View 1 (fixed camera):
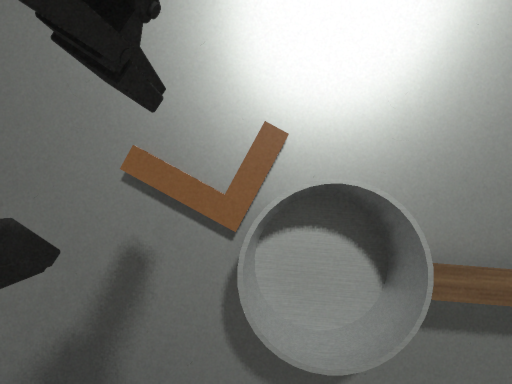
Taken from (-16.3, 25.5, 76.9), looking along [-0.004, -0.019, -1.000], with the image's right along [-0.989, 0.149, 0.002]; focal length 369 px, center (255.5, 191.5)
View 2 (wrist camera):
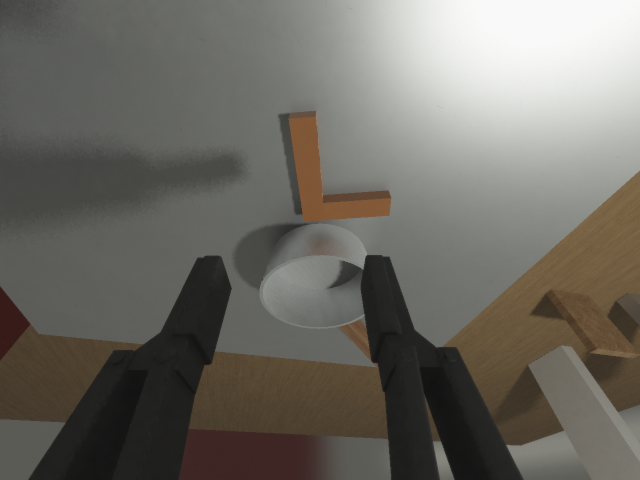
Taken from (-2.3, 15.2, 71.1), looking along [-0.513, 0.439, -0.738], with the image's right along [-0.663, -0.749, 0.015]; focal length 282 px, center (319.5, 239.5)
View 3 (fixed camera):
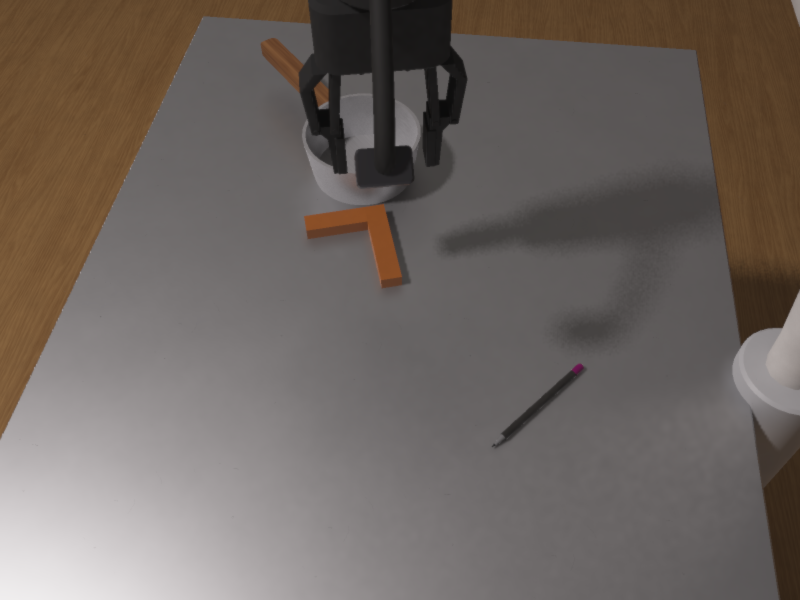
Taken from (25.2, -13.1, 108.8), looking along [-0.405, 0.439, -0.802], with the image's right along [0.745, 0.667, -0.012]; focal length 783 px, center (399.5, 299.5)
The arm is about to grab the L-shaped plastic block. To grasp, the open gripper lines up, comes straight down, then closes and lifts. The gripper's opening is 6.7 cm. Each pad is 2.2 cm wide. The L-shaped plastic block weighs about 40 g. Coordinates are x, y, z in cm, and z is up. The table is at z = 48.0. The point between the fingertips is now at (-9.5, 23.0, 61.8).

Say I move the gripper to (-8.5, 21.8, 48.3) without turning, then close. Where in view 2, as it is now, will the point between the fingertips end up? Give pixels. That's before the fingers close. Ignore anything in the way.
(305, 133)

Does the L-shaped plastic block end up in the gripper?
Yes.

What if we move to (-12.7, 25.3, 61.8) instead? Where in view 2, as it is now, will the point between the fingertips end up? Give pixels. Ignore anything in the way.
(305, 316)

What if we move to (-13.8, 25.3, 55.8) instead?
(318, 253)
